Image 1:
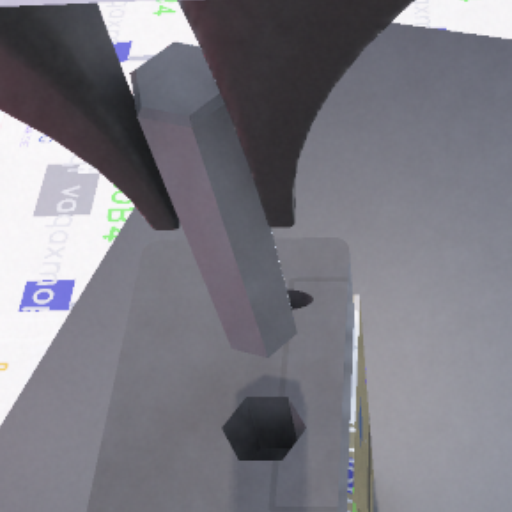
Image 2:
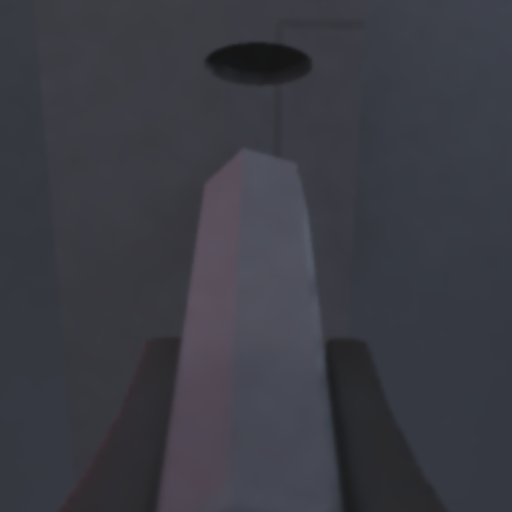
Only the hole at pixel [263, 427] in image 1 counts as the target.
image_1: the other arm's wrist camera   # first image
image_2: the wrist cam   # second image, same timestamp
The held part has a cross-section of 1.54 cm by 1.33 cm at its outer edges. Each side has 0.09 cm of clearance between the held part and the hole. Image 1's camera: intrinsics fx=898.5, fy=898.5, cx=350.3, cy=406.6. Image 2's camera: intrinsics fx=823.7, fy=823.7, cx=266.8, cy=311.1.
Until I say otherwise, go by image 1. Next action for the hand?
Tilt the held part's tail end 3 degrees to the right and 9 degrees further from the camera, pivoting on its tip. Turn it 16 degrees anticlockwise, as seen from its tail end. Shift the held part 4.4 mm to the left and 15.6 mm nearer to the camera. Then guide it straight in.
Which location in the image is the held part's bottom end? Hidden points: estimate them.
(261, 326)
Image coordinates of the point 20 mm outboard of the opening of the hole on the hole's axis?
(248, 370)
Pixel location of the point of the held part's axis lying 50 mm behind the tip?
(209, 167)
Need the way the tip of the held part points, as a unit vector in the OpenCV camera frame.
[0.06, 0.40, 0.92]
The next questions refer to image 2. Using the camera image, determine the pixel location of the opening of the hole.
(256, 273)
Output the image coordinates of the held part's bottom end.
(256, 195)
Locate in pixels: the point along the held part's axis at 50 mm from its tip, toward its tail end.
(254, 413)
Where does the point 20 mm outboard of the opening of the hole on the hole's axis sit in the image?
(256, 320)
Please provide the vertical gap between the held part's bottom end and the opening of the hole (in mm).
12.2 mm
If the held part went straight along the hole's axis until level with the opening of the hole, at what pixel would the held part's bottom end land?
(256, 176)
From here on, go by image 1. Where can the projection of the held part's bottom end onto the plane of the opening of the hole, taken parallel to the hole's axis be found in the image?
(269, 362)
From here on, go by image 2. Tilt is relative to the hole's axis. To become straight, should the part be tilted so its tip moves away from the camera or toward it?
It should be tilted so its tip moves away from the camera.
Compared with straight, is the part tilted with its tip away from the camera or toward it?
It's tilted with its tip toward the camera.
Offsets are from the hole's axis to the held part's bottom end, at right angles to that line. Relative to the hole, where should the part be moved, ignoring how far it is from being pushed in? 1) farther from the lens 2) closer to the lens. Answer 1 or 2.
1
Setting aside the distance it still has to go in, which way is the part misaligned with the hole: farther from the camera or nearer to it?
Nearer
